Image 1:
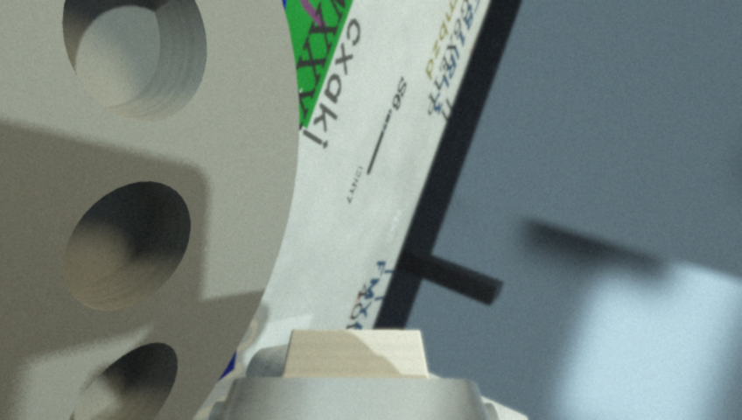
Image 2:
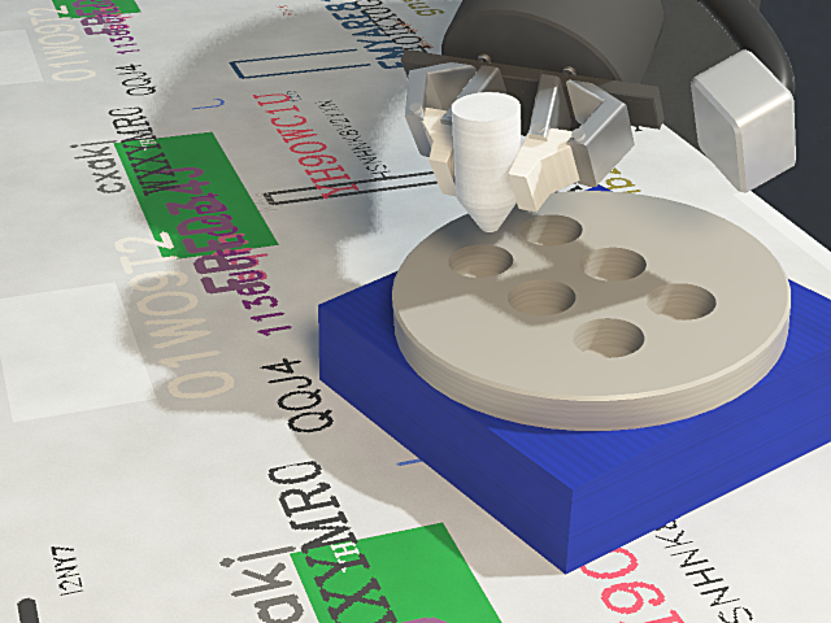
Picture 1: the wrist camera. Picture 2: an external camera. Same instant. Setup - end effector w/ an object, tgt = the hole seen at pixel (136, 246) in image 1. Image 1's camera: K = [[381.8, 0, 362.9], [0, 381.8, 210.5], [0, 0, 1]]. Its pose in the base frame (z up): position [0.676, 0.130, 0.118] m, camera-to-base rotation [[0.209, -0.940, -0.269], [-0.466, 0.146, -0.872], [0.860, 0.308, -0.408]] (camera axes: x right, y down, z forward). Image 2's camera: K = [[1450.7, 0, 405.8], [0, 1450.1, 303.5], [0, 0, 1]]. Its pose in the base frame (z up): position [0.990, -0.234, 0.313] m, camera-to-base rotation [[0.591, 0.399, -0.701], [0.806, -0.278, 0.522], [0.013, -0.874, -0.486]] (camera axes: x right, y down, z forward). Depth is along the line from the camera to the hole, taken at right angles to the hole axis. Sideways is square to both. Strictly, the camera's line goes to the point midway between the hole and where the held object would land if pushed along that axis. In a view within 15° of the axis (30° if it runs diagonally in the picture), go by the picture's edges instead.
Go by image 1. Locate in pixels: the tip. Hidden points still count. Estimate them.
[256, 363]
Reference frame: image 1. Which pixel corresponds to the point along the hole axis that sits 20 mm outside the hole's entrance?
[219, 283]
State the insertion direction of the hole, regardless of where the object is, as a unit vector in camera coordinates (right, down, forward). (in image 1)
[-0.90, -0.29, 0.33]
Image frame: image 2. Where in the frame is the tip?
[489, 228]
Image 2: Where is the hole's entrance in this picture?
[541, 297]
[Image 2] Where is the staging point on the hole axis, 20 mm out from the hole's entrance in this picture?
[540, 250]
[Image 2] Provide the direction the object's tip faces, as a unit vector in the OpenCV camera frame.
[0.06, 0.84, 0.53]
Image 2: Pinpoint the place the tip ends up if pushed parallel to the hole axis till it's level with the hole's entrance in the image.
[491, 284]
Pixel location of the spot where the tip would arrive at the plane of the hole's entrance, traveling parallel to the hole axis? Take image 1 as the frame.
[166, 316]
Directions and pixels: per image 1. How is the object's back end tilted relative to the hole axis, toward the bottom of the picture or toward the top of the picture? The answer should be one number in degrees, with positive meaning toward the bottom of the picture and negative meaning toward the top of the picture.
0
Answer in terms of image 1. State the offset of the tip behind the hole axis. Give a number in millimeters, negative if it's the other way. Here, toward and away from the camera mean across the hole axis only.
19
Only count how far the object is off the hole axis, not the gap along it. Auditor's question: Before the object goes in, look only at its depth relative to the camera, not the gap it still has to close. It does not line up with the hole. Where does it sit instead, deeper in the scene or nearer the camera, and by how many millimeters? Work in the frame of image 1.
Deeper in the scene, 19 mm
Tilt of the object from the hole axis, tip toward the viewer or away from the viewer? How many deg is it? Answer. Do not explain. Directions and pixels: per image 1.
0 degrees
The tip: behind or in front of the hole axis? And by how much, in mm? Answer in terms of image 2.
behind, 10 mm
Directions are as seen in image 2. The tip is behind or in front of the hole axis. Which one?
behind
